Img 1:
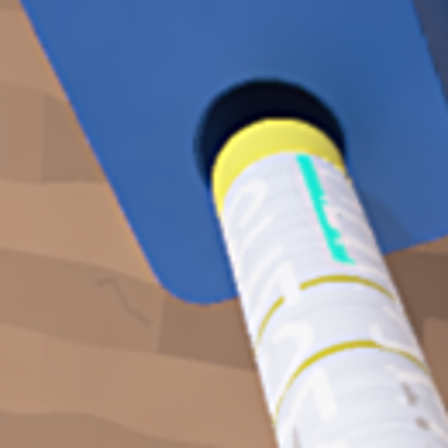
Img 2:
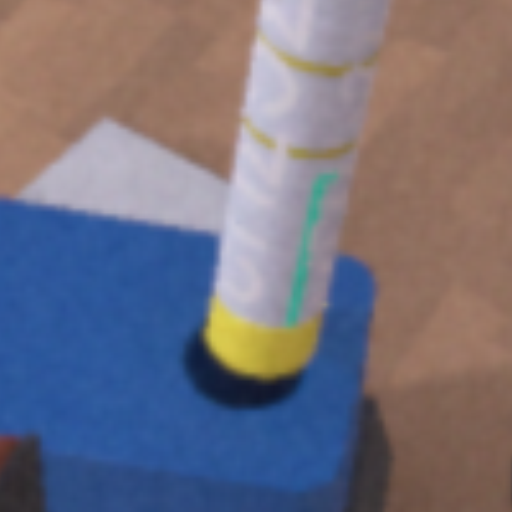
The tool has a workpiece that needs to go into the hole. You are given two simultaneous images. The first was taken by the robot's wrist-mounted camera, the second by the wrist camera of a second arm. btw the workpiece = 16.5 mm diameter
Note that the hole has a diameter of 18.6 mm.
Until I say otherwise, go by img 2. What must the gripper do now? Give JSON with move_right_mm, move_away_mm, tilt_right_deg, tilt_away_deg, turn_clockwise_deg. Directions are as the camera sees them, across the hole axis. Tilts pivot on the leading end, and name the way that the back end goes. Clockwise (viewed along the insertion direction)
{"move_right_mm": -1.9, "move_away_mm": -0.1, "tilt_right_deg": -6, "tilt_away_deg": -12, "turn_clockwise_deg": 0}
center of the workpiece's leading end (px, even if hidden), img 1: (278, 180)
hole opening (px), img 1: (273, 154)
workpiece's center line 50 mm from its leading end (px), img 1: (346, 383)
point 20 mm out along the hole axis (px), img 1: (255, 224)
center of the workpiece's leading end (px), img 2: (261, 342)
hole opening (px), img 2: (248, 357)
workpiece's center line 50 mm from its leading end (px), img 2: (312, 75)
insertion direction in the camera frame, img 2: [-0.14, 0.63, 0.76]
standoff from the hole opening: 4.0 mm
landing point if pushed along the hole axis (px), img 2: (260, 356)
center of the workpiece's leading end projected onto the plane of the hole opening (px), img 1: (281, 166)
